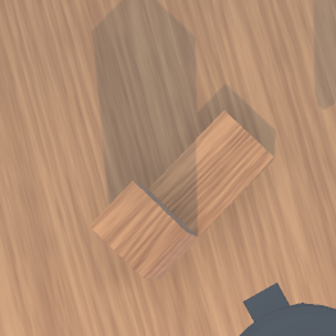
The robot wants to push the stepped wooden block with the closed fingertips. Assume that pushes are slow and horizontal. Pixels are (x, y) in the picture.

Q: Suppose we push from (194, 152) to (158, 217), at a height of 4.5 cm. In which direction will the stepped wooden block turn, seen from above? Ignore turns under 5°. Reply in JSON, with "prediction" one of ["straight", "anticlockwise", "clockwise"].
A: {"prediction": "straight"}
